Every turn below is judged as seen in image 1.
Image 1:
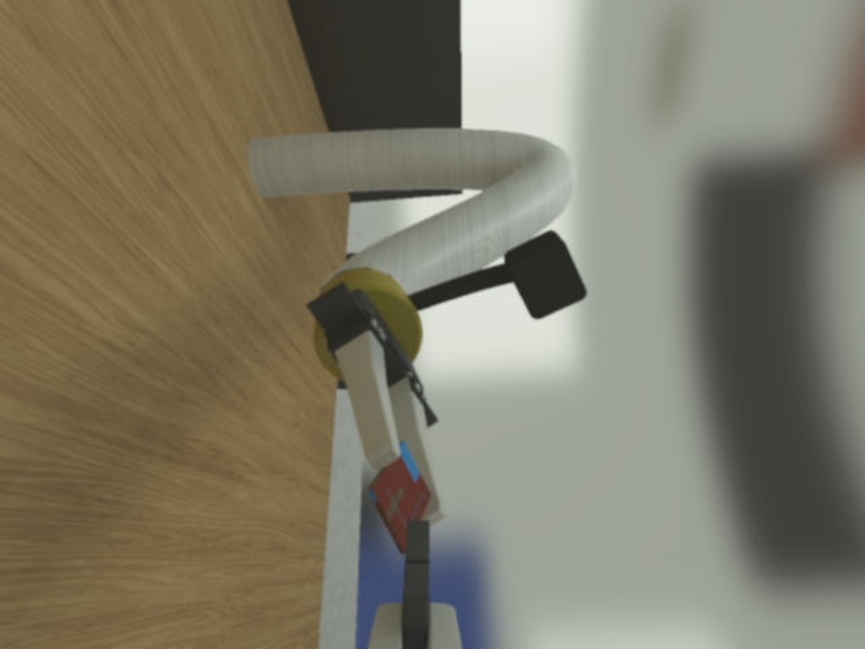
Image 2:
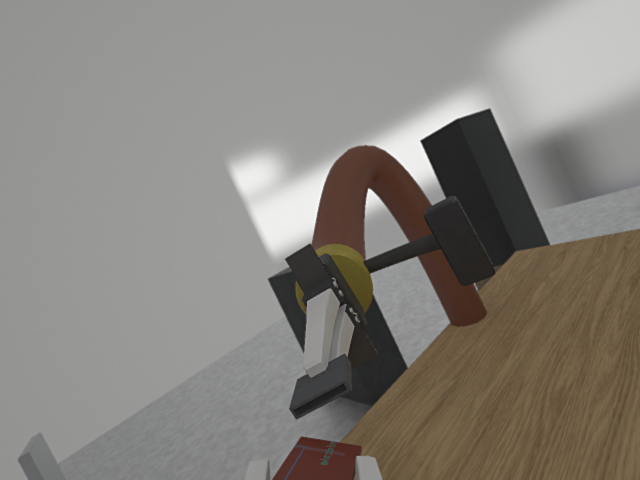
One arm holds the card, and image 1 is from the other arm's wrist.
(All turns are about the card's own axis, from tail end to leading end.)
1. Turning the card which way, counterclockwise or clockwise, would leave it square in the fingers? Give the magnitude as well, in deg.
clockwise, 0.7 degrees
